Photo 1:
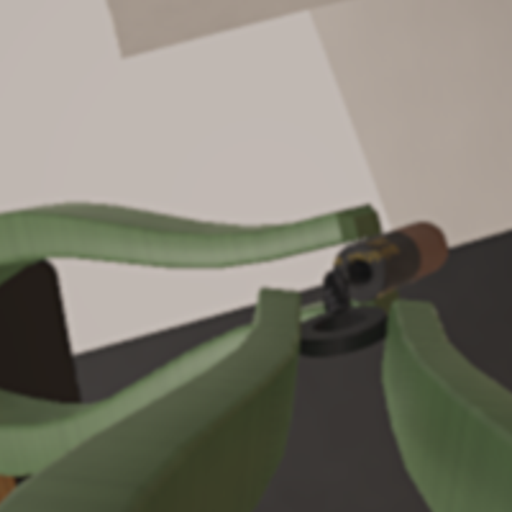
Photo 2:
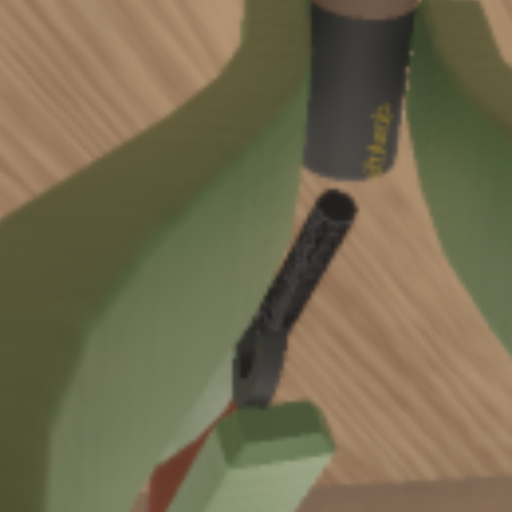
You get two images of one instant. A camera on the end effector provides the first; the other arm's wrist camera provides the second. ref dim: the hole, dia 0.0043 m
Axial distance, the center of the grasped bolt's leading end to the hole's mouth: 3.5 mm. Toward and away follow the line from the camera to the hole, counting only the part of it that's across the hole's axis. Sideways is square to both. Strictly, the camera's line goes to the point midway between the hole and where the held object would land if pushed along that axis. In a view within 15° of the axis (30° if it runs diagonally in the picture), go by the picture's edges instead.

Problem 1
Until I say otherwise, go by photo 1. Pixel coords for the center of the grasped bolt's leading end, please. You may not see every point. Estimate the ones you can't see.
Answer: (334,280)
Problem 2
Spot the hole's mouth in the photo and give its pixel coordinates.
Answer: (358,272)
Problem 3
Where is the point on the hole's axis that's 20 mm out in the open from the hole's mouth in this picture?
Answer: (305,294)
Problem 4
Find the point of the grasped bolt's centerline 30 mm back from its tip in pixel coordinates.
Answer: (342,339)
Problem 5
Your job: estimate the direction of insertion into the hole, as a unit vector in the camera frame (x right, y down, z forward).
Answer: [0.46, -0.10, 0.88]
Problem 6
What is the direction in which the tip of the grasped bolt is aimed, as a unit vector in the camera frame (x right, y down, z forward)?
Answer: [0.03, -0.20, 0.98]
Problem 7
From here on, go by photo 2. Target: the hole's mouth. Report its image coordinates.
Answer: (343,157)
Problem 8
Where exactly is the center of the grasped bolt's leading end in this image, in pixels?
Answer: (337,205)
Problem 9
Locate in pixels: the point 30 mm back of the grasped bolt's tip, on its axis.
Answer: (249,366)
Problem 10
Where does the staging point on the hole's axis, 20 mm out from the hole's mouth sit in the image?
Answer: (320,337)
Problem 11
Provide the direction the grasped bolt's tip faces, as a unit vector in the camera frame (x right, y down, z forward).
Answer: [0.26, -0.69, -0.68]
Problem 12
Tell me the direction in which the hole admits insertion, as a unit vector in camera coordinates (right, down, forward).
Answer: [0.08, -0.93, -0.35]
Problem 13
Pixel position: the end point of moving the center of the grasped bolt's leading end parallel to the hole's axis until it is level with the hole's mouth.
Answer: (342,172)
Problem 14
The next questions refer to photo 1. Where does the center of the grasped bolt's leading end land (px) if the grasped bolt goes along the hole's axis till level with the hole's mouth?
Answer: (343,277)
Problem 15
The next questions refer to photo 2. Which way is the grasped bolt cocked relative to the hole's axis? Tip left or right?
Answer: right
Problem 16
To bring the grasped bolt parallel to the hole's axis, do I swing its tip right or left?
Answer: left
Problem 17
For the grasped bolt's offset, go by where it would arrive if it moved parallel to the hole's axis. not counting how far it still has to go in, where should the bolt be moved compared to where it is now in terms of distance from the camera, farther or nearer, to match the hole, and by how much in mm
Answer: farther, 2.7 mm
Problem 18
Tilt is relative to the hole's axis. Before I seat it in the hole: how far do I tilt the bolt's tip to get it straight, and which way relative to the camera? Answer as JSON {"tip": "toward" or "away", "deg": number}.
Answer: {"tip": "away", "deg": 23}
